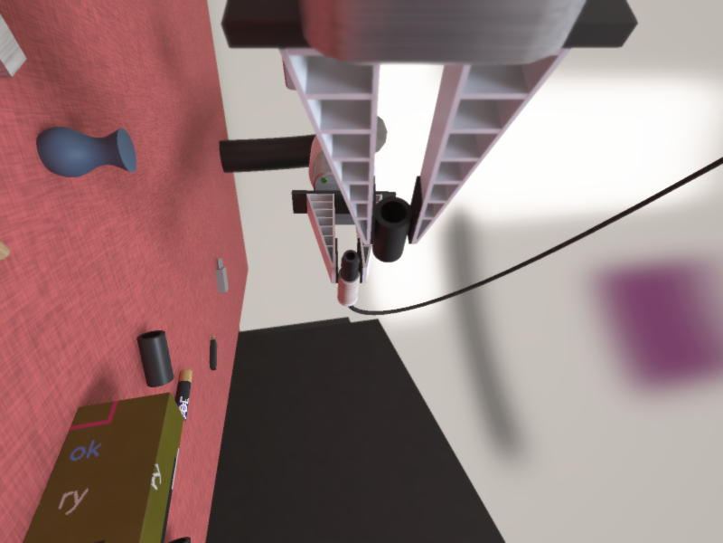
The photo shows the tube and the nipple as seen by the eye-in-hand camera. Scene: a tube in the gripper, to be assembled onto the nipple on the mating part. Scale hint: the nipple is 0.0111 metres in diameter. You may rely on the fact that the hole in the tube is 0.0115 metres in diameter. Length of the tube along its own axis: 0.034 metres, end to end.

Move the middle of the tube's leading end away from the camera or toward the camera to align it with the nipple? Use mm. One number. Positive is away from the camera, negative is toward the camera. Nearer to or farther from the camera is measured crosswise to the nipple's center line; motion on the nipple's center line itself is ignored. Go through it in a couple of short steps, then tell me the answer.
Leading end at (387,249), nipple at (350,256)
Gap along the axis ≈ 21.4 mm
Pushed straight on, it lands at (382,268)
Its miss has a component of 7.5 px toward the camera
Scale that way ≈ 1.48 px/mm
Offset = 7.5 / 1.48 = 5.1 mm
Final answer: 5.1
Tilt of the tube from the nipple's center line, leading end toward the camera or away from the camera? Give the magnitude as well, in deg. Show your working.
If it were straight, the tube would be seen about 33° from end-on
It's seen about 29° from end-on
Its rear end leans 33 - 29 = 4° toward the camera, so its leading end points away from the camera
Final answer: Away, 4°
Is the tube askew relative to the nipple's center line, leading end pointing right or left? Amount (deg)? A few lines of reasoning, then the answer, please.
Leading end at (387,249)
30 mm back along its center line: (392,217)
If it were straight, that would be at (396,213)
The difference has a component of 3.6 px left
At about 2.23 px/mm, that's 3.6 / 2.23 = 1.6 mm
Its rear end leans asin(1.6 / 30) = 3° that way, so its leading end points right
Final answer: Right, 3°
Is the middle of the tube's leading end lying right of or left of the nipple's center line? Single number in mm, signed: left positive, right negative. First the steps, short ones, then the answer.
Leading end at (387,249), nipple at (350,256)
Gap along the axis ≈ 21.4 mm
Pushed straight on, it lands at (382,268)
Its miss has a component of 33.7 px right
Scale that way ≈ 1.72 px/mm
Offset = 33.7 / 1.72 = 19.6 mm
Final answer: -19.6
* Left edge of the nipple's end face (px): (343,254)
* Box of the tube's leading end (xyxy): [372, 235, 403, 263]
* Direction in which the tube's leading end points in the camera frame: [0.00, 0.41, 0.91]
